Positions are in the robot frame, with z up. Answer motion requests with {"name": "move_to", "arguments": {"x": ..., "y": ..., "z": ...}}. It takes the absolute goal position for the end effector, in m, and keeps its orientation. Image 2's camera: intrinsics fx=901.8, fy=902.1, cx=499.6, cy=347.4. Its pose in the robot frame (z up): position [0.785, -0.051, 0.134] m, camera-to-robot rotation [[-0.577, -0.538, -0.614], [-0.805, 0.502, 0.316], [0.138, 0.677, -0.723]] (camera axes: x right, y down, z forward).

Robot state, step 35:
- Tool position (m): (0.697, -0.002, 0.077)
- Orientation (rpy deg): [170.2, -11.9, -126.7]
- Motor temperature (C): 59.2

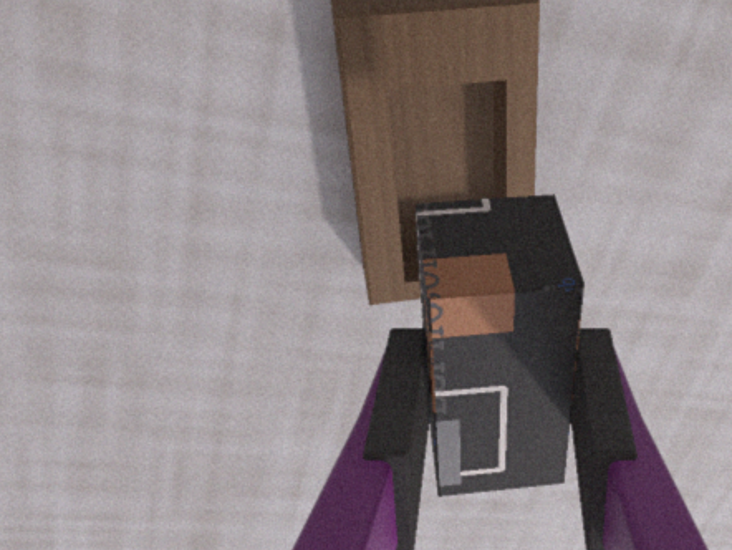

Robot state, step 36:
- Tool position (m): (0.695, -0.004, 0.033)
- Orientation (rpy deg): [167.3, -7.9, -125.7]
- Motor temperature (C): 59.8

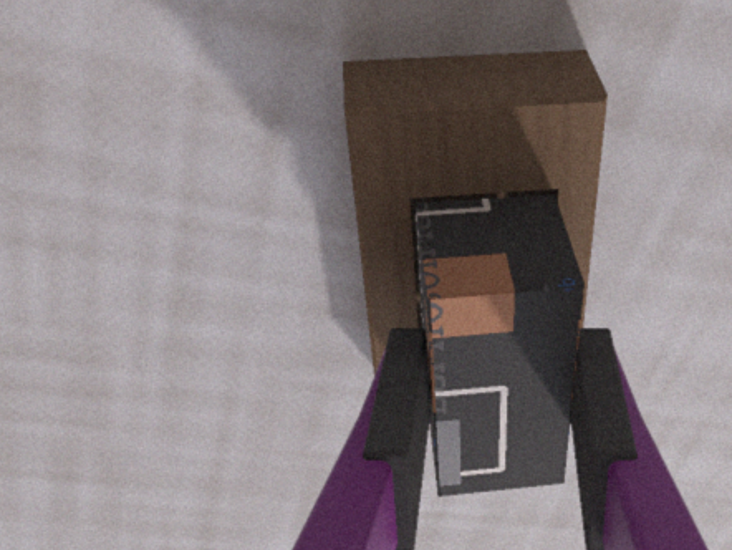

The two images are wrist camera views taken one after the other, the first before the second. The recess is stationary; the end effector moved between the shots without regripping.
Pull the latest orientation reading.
[167.3, -7.9, -125.7]
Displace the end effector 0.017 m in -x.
{"name": "move_to", "arguments": {"x": 0.678, "y": -0.004, "z": 0.033}}
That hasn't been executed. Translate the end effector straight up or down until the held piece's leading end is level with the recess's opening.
{"name": "move_to", "arguments": {"x": 0.695, "y": -0.004, "z": 0.033}}
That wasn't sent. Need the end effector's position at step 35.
(0.697, -0.002, 0.077)
